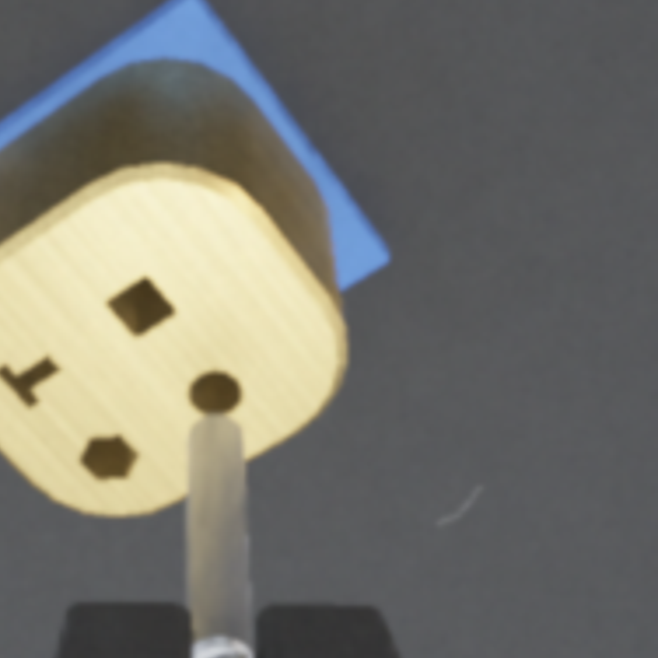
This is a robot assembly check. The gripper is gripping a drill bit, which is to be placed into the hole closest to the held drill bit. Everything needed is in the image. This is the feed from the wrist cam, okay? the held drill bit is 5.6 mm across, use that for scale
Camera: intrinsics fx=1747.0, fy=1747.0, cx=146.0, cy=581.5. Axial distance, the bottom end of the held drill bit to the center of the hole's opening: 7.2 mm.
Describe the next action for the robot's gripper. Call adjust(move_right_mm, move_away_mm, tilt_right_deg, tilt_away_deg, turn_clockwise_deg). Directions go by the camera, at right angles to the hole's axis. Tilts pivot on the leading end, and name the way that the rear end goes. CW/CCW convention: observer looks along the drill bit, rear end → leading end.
adjust(0.0, 0.0, 0, 0, 0)

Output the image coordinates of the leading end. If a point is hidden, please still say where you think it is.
(215, 434)

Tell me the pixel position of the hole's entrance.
(215, 393)

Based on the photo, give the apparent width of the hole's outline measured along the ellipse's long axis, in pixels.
56 px

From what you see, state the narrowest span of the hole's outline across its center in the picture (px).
47 px

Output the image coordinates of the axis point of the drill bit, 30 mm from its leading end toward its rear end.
(218, 630)

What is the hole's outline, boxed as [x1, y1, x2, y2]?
[187, 370, 243, 417]

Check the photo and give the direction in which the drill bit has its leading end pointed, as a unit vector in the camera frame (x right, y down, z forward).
[0.02, -0.64, 0.77]

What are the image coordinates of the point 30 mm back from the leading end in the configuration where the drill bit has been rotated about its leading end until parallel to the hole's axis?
(218, 631)
